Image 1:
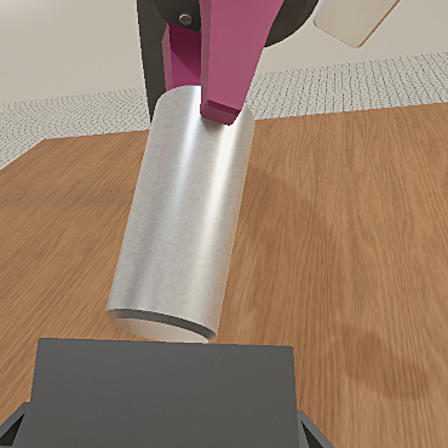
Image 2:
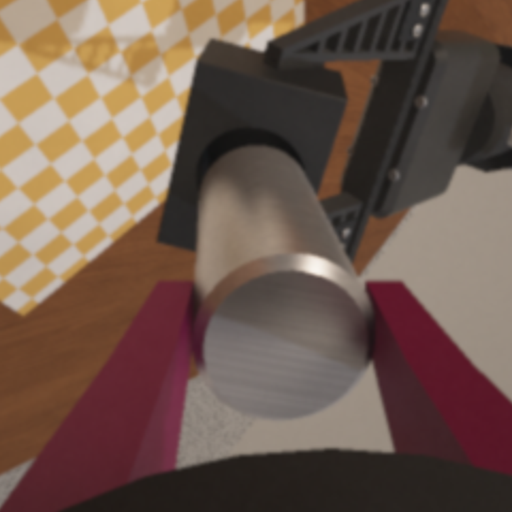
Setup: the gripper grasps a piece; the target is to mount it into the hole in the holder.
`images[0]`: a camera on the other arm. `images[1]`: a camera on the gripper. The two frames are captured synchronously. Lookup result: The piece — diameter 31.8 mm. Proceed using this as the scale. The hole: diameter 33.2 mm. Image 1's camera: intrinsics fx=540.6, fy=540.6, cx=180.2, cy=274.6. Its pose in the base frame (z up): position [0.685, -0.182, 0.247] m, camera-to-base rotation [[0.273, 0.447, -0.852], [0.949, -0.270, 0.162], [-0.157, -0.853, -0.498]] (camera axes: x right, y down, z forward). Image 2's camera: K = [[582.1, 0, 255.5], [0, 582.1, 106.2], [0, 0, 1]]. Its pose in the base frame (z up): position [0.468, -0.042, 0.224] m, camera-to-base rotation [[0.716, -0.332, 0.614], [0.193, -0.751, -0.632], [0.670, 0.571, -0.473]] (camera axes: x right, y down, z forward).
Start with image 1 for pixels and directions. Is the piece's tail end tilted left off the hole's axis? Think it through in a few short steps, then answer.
Leading end at [159, 332]
50 mm back along its center line: [193, 173]
If it were straight, that would be at [165, 179]
The difference has a component of 26.7 px right
At about 3.22 px/mm, that's 26.7 / 3.22 = 8.3 mm
Its tail end leans asin(8.3 / 50) = 10° that way, so its leading end points left
So: no

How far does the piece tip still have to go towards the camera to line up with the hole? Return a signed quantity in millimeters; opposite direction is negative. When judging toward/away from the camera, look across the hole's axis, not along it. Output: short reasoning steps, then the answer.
Image 1: leading end at [159, 332], hole at [163, 361]
Image 2: leading end at [254, 197], hole at [250, 178]
Let g be the gap along the axis, d the offset away from image 1's camera, and s the offset to the right in image 1
s ≈ -1.5 mm
In image 1 it looks 8.0 mm out along the axis: 0.97 g - 0.24 d = 8.0
In image 2 it looks 2.1 mm across the axis (right is positive): -1.0 d + 0.08 s = 2.1
Solving: g = 7.7 mm, d = -2.2 mm
So: -2.2

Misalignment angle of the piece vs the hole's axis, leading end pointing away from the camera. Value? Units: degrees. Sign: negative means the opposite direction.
6
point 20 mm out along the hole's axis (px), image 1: [166, 294]
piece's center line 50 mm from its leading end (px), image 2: [273, 282]
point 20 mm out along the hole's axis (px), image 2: [244, 212]
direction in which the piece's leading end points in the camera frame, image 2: [-0.08, -0.20, 0.98]
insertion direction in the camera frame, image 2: [0.07, -0.33, 0.94]
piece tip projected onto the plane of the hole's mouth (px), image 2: [256, 184]
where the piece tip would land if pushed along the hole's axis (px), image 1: [158, 359]
